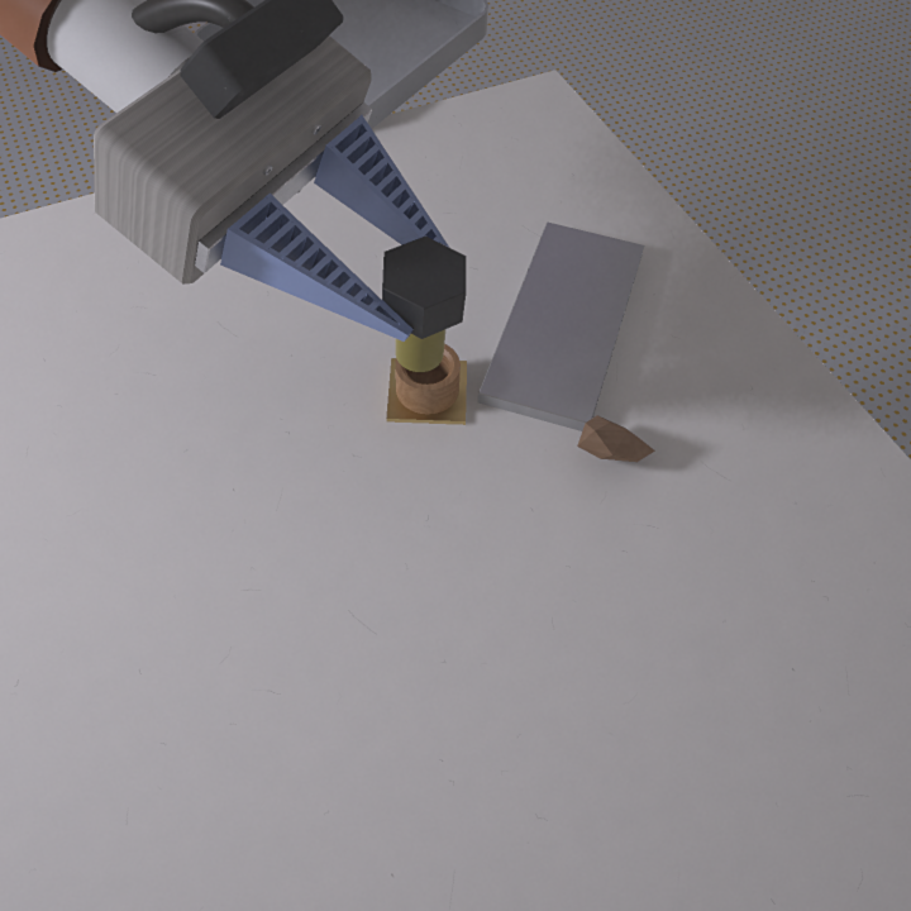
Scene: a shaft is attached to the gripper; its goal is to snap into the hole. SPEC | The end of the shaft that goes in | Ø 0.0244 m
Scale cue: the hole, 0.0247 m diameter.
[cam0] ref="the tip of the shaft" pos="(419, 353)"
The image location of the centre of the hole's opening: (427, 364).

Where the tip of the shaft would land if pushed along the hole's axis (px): (419, 390)
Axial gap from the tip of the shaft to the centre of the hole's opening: 30 mm
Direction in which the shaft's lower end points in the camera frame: [-0.07, 0.50, 0.86]
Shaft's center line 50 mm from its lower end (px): (423, 289)
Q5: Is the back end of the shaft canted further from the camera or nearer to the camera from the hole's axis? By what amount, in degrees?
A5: Nearer, 5°
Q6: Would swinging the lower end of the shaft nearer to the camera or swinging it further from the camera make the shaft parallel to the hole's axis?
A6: Nearer
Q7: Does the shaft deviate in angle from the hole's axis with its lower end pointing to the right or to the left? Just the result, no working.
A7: Left
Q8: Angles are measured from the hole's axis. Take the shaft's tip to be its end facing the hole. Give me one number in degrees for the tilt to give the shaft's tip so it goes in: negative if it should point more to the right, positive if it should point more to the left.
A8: -2°
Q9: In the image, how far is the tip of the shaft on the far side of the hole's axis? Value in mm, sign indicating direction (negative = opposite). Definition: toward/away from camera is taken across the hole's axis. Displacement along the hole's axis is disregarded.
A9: -18
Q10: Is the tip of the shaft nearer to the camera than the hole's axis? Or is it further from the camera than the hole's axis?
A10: Nearer
